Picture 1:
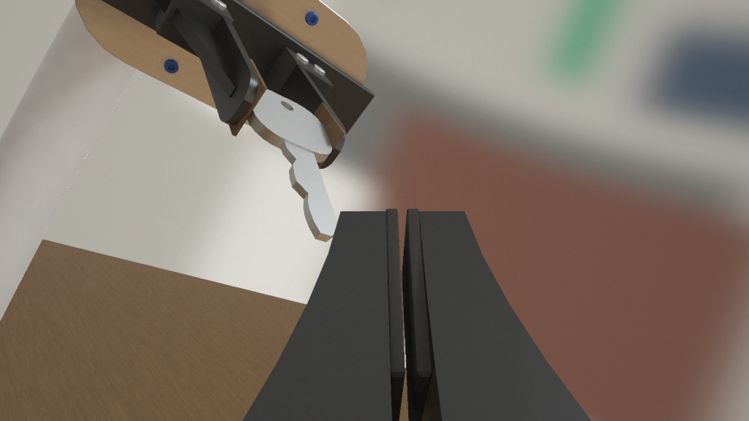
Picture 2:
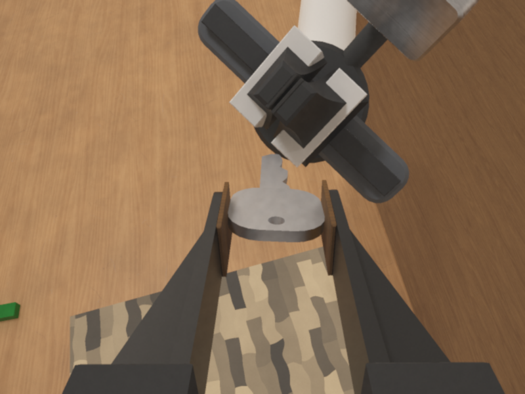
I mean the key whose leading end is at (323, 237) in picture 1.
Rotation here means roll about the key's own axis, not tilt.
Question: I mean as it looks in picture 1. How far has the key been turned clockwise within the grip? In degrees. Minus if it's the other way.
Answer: -3.8
